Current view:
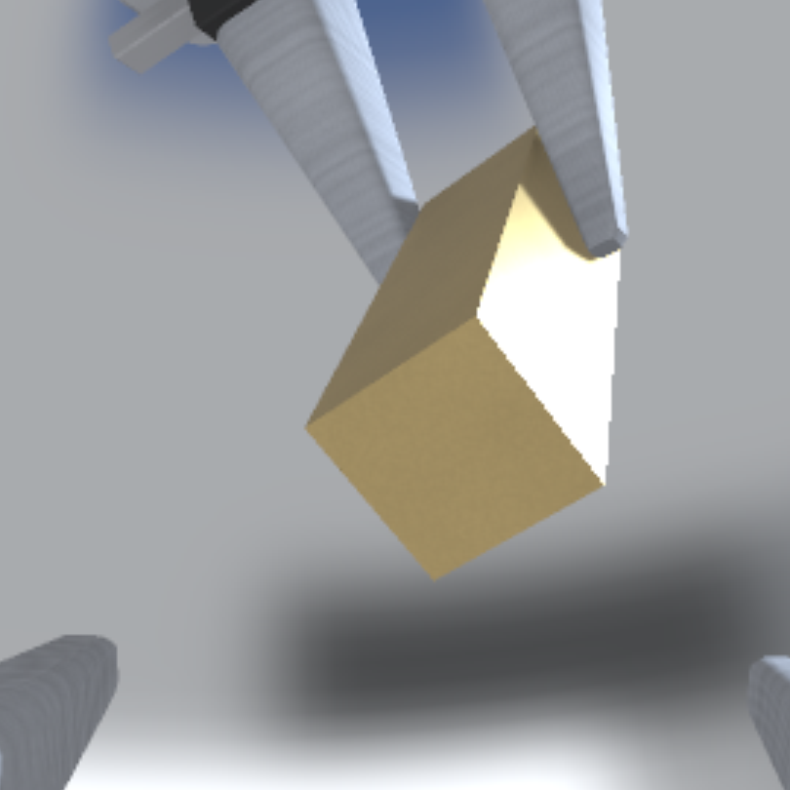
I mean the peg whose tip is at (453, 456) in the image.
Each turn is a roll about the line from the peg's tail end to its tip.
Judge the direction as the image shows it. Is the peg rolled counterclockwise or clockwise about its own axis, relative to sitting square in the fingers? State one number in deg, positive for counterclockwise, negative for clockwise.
5

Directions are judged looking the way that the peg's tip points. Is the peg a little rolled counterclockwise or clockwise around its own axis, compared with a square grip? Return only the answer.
clockwise
